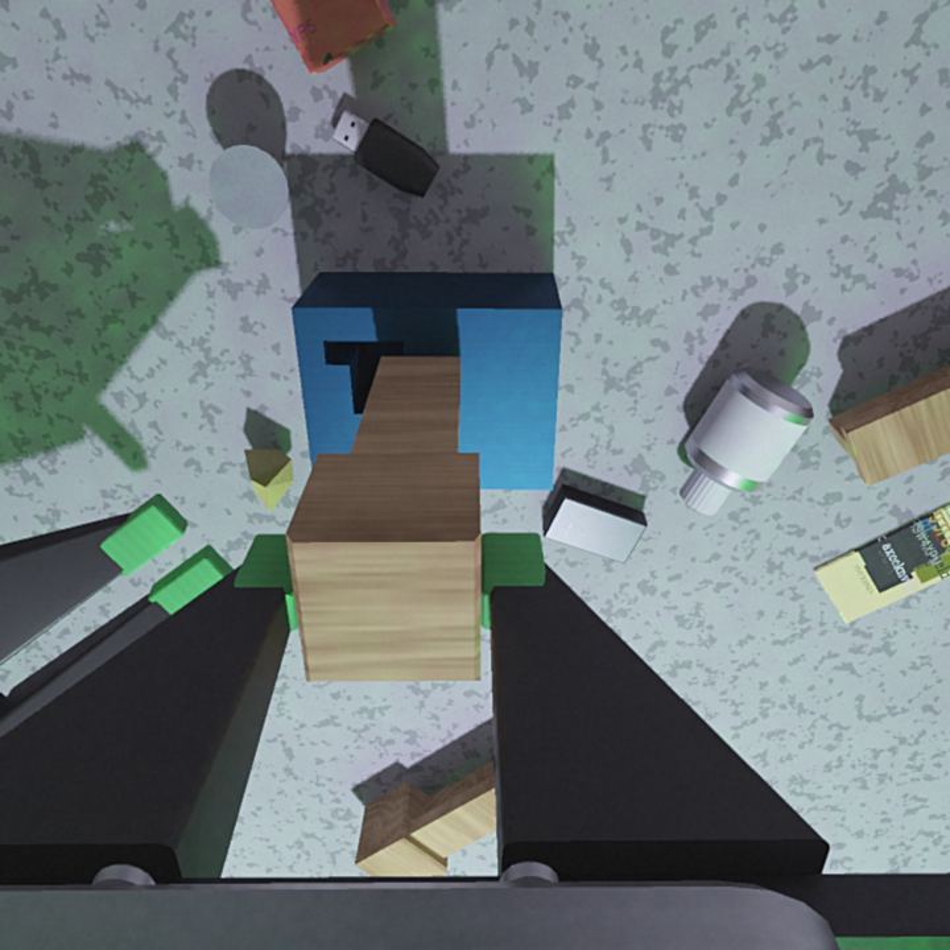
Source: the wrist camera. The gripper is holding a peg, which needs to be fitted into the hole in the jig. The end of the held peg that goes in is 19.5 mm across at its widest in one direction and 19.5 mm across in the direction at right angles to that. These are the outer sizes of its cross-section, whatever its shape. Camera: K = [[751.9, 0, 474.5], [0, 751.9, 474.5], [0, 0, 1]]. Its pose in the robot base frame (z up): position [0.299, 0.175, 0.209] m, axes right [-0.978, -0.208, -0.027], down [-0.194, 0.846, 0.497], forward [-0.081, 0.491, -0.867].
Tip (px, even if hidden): x=422, y=393
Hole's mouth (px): x=366, y=378
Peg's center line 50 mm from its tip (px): x=407, y=487
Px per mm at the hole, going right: 4.0
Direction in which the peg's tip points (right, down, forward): [-0.01, -0.46, 0.89]
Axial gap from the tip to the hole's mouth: 2 mm
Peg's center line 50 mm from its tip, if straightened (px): x=399, y=497
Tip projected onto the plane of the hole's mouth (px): x=423, y=390
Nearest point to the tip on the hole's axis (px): x=365, y=381
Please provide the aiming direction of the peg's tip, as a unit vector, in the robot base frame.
[0.02, 0.05, -1.00]
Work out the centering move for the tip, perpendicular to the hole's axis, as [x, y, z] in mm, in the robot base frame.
[14.6, 0.0, 0.0]
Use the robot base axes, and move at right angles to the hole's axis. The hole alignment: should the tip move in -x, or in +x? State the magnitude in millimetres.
+x, 15 mm
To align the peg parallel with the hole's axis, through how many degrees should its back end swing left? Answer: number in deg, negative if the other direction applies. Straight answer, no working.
1
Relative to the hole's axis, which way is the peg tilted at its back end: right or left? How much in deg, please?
Right, 1°
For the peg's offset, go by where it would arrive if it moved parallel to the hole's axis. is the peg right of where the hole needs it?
yes
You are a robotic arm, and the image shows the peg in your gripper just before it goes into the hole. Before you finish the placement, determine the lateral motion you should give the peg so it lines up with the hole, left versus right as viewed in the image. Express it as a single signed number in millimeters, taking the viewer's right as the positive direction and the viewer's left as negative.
-15 mm
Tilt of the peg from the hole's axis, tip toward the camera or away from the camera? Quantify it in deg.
Away, 3°
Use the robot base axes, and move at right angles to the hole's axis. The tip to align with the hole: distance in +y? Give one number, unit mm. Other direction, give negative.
0
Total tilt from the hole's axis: 3°
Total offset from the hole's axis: 15 mm
